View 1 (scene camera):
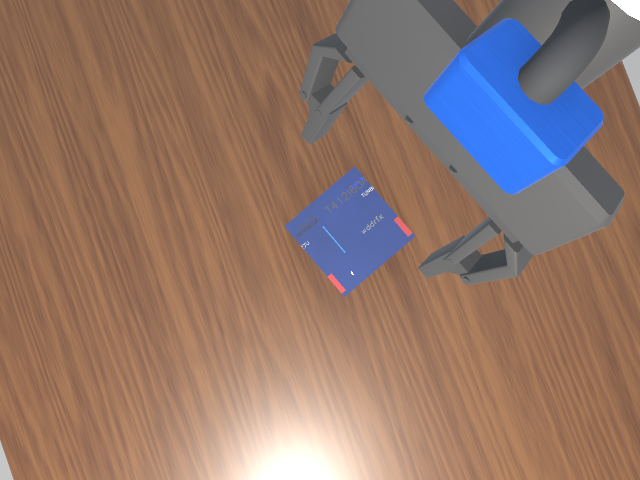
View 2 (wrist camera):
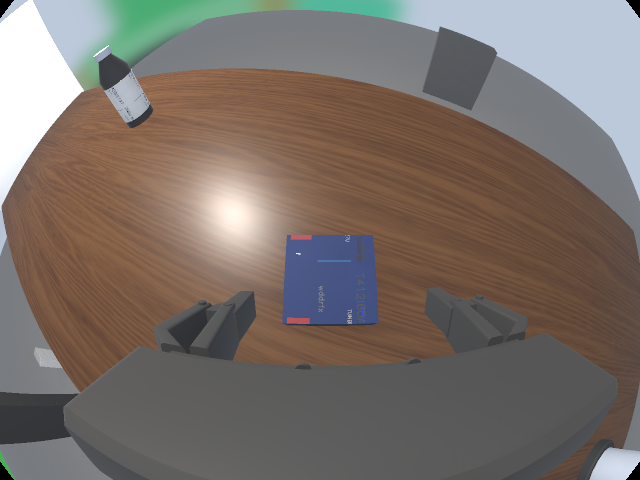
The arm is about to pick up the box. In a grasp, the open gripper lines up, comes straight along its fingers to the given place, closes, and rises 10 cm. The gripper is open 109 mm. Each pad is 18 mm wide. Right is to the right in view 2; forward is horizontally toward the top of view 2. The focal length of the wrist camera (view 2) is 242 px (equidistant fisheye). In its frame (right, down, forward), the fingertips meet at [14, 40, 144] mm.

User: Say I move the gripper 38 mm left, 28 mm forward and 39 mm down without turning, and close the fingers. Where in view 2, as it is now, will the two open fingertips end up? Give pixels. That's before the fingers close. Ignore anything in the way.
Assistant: [227, 276] and [358, 277]

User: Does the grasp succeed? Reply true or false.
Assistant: false
